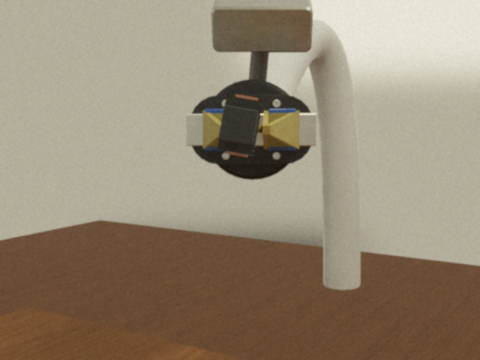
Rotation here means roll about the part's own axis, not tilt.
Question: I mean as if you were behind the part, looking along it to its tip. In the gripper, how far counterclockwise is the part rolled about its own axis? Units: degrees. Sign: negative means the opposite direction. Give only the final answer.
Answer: 10
